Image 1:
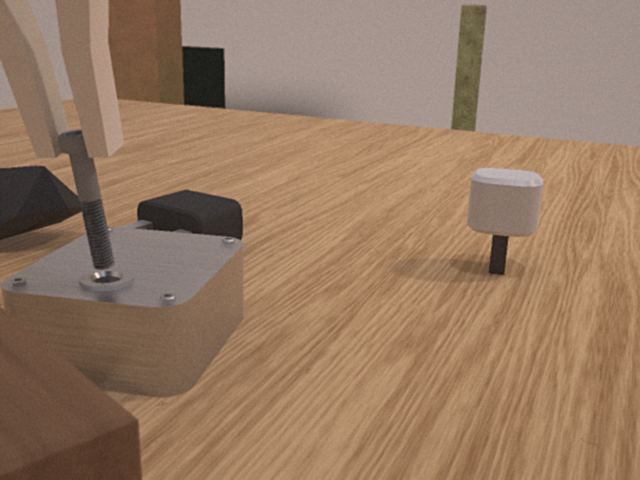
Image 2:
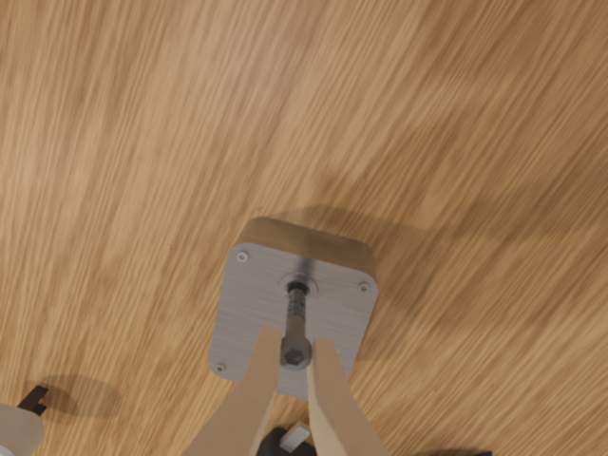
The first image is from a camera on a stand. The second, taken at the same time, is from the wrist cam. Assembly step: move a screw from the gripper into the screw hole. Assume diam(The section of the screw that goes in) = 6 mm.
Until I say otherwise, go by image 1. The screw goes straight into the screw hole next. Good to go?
Not yet. Tilt the screw's rear end 7 degrees to the right and 4 degrees away from the viewer, pivoting on its tip. Then push it straight in.
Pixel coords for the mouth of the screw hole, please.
(106, 276)
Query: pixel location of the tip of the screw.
(104, 265)
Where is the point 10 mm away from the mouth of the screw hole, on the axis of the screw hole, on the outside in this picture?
(104, 242)
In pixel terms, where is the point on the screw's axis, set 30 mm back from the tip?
(82, 161)
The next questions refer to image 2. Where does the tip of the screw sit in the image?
(296, 296)
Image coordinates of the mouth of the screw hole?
(297, 292)
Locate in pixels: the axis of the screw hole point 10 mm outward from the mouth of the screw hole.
(293, 307)
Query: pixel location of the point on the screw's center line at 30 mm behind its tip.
(294, 342)
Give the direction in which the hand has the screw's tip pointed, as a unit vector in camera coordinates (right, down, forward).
[0.02, -0.29, 0.96]
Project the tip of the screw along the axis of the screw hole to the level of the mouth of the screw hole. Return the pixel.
(297, 291)
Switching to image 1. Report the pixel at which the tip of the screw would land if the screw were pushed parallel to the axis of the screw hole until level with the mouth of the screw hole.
(105, 277)
